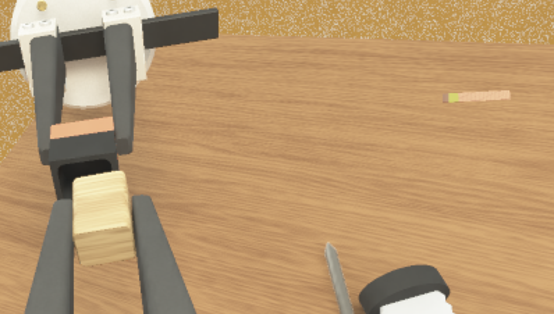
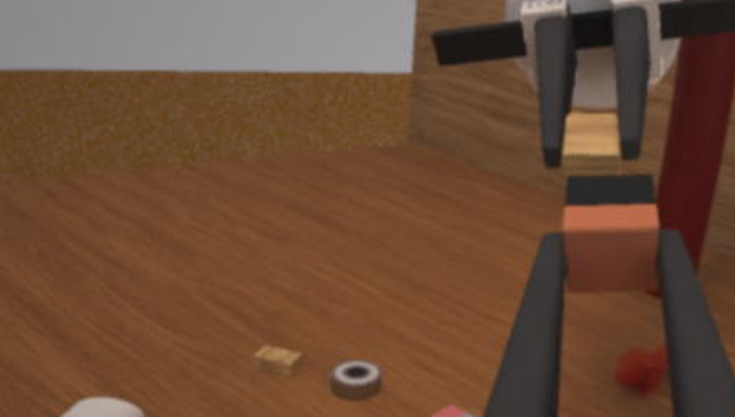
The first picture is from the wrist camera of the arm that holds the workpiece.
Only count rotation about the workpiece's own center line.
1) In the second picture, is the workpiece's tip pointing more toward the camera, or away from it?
Toward
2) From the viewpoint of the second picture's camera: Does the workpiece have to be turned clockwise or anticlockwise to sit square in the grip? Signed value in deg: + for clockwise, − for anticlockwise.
-8
